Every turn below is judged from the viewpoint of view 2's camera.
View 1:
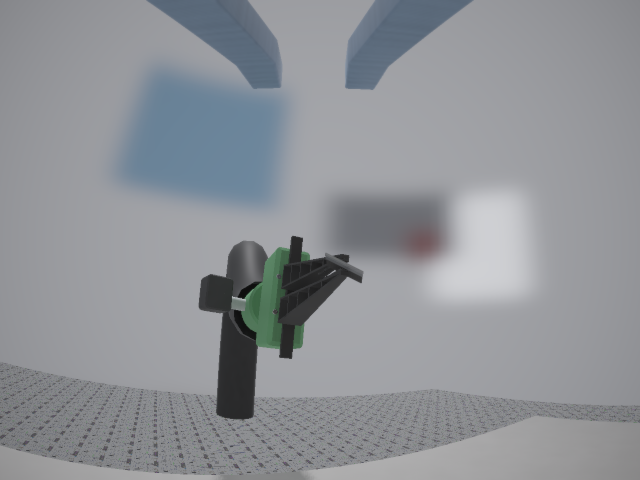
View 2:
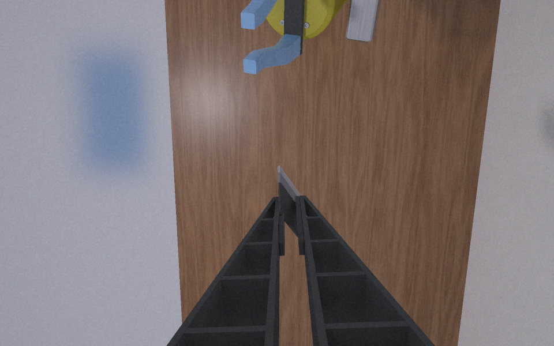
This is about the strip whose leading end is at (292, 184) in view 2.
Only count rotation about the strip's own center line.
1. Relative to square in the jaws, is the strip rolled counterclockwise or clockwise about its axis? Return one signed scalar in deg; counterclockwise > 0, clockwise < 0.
+25
